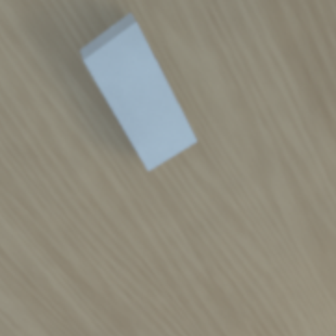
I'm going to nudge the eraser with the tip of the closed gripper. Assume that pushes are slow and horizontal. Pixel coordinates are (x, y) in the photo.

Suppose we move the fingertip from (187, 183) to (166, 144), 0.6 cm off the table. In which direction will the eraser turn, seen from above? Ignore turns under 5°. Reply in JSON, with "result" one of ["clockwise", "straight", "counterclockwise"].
{"result": "straight"}

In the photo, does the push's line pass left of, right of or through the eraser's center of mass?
Through it

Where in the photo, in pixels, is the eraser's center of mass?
(140, 96)

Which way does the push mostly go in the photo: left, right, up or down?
up
